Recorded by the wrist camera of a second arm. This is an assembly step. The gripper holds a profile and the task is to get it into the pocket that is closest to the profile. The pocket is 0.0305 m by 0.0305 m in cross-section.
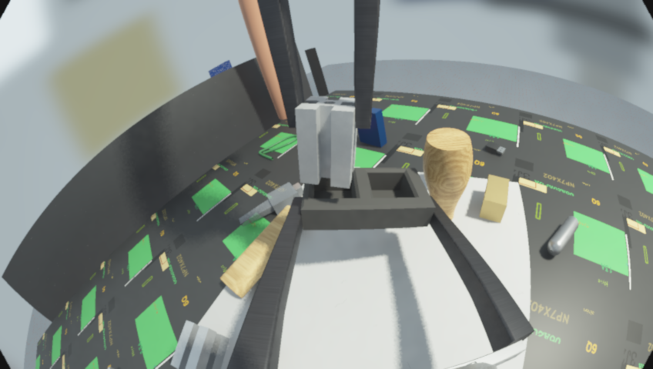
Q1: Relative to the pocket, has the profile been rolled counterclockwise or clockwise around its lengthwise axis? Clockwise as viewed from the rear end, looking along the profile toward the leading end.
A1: clockwise

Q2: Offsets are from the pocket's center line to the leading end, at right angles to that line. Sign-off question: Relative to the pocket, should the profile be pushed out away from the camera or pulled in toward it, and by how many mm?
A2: Out away from the camera, 7.9 mm

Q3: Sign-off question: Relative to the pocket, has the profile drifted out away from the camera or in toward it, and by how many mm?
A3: In toward the camera, 7.9 mm

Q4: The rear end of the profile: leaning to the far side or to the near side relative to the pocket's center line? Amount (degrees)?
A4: far side, 3 degrees

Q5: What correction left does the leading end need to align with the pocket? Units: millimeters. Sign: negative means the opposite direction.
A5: -2.8

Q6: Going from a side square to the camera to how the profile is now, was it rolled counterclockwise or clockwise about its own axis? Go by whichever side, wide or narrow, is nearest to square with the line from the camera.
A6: clockwise

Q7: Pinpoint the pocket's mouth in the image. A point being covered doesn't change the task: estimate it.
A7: [333, 182]

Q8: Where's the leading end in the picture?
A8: [329, 172]

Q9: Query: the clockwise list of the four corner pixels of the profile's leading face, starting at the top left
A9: [313, 159], [354, 163], [349, 188], [300, 182]

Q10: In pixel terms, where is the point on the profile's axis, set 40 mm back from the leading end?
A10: [329, 112]

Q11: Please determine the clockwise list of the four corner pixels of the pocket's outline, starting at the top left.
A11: [313, 170], [352, 170], [356, 196], [311, 196]

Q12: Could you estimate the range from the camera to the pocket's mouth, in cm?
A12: 16.3 cm

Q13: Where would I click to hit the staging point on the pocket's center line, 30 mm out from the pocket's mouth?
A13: [333, 145]

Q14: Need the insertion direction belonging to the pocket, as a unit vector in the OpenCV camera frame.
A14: [0.01, 0.79, 0.61]

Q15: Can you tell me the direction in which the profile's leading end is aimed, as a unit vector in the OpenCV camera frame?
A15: [0.00, 0.82, 0.57]

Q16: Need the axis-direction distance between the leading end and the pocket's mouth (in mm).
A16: 14.2 mm

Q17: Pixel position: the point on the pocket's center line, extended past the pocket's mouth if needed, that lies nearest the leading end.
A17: [333, 165]

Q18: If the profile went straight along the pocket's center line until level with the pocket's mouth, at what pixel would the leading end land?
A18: [329, 189]
